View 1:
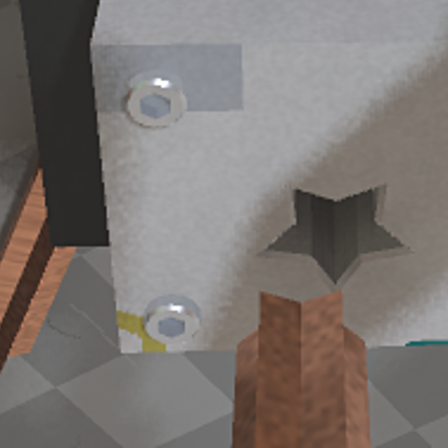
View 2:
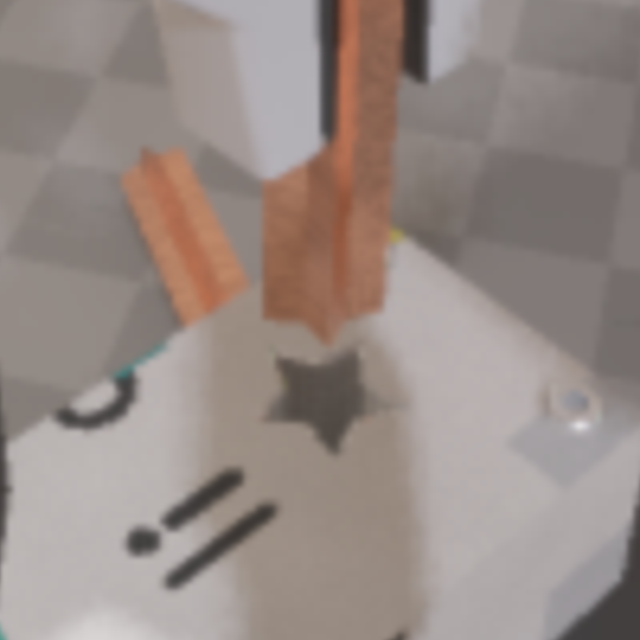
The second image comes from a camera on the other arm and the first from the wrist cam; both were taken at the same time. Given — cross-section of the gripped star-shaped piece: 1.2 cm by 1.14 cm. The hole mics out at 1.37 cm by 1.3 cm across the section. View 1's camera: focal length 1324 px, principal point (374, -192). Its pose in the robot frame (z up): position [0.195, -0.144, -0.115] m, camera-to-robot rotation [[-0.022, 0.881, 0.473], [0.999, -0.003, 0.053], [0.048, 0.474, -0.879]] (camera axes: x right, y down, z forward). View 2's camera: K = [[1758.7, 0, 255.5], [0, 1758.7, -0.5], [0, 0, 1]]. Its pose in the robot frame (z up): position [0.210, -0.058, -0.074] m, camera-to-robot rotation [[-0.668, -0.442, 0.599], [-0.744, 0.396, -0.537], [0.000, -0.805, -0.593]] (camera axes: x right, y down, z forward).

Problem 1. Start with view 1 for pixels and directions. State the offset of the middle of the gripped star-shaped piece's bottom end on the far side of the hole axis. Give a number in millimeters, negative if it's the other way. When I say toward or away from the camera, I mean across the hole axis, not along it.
4
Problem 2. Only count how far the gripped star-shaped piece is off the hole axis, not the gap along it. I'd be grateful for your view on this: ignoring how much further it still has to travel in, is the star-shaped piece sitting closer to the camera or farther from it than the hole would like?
farther
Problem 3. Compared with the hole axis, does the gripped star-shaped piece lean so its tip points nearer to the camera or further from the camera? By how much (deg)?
0.0°
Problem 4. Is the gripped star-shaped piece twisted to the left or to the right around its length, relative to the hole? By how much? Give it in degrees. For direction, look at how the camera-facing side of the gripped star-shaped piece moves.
0.0°
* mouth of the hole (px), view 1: (335, 235)
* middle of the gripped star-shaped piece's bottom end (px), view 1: (301, 328)
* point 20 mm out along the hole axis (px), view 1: (340, 417)
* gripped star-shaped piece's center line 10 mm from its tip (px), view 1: (301, 423)
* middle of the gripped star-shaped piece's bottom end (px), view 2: (321, 301)
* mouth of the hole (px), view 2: (325, 393)
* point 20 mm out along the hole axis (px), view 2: (330, 246)
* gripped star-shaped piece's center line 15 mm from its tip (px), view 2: (324, 188)
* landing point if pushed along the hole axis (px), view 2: (319, 351)
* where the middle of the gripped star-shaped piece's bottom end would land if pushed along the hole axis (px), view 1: (301, 268)
